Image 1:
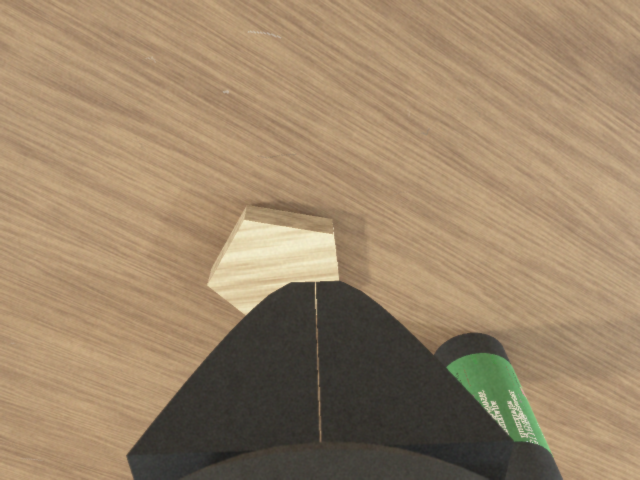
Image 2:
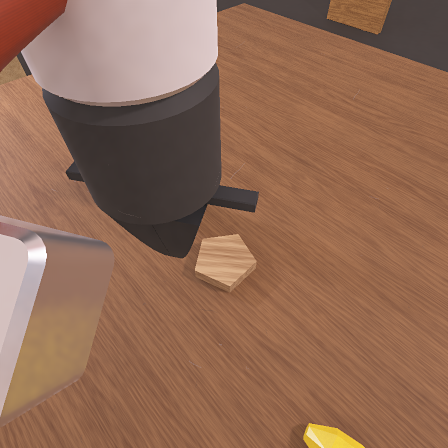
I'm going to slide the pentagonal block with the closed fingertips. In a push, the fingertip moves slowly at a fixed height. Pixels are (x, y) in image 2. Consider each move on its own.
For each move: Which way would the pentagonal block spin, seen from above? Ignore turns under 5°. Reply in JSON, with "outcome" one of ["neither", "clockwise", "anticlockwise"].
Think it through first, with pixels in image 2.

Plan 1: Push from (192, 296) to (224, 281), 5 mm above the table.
Center of mass: (224, 260)
Looking along the push, its line passes 20 mm right of the center of mass.
Pushing on the right turns it counterclockwise.
Answer: {"outcome": "anticlockwise"}

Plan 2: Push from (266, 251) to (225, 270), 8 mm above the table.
Center of mass: (224, 260)
Looking along the push, its line passes 11 mm left of the center of mass.
Pushing on the left turns it clockwise.
Answer: {"outcome": "clockwise"}

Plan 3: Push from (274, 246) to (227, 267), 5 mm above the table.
Center of mass: (224, 260)
Looking along the push, its line passes 7 mm left of the center of mass.
Pushing on the left turns it clockwise.
Answer: {"outcome": "clockwise"}
